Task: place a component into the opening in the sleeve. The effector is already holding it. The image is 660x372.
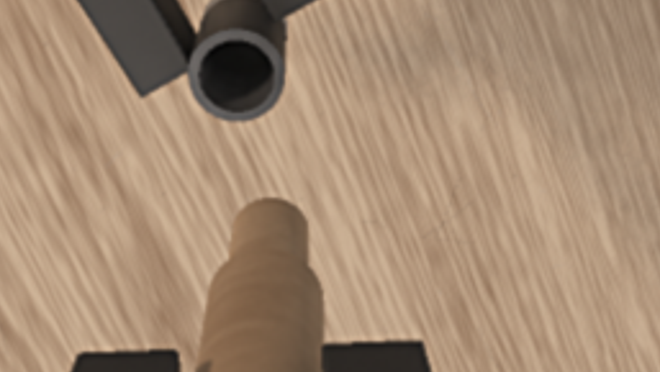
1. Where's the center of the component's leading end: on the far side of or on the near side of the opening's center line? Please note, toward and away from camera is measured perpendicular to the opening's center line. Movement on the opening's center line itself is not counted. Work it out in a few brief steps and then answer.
Tip at [271, 231], opening at [236, 76]
Gap along the axis ≈ 28.5 mm
Pushed straight in, it lands at [275, 143]
Its miss has a component of 62.4 px to the far side
Scale that way ≈ 6.94 px/mm
Offset = 62.4 / 6.94 = 9.0 mm
Final answer: Far side

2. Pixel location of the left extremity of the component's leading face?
[234, 227]

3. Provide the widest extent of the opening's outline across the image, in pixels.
77 px

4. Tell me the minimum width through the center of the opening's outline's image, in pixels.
73 px

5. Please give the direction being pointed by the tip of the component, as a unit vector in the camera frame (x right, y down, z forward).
[0.00, -0.37, 0.93]

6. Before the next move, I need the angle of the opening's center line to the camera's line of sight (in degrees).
19°

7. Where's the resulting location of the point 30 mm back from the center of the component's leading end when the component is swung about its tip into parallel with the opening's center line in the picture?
[263, 364]

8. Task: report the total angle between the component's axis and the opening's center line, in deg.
1°
